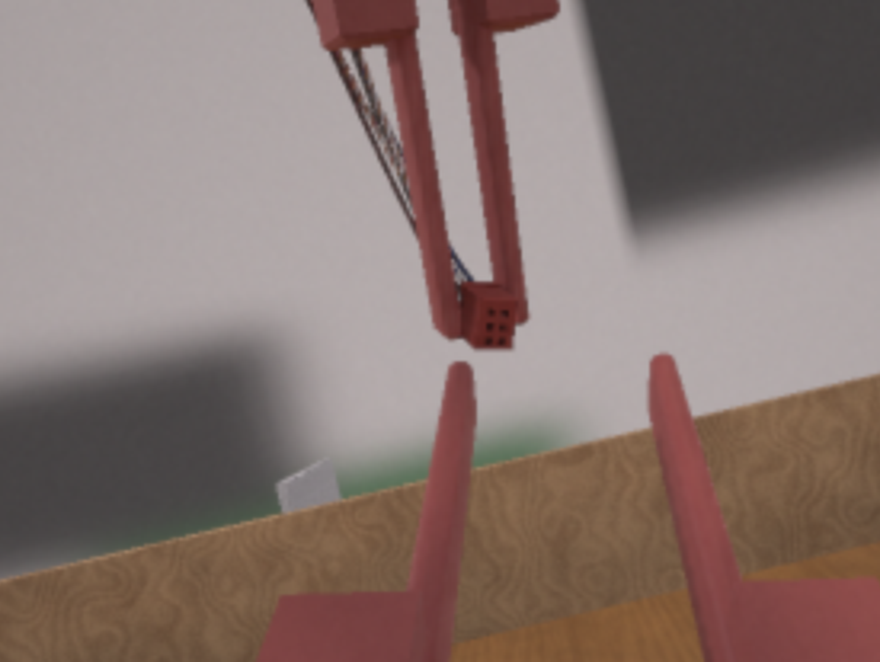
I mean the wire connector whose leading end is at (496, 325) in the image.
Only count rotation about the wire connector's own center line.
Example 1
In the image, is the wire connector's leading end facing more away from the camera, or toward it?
Toward

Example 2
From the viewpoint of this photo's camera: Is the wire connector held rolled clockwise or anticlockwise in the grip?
Clockwise

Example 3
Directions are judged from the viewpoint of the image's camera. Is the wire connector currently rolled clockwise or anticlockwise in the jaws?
Clockwise
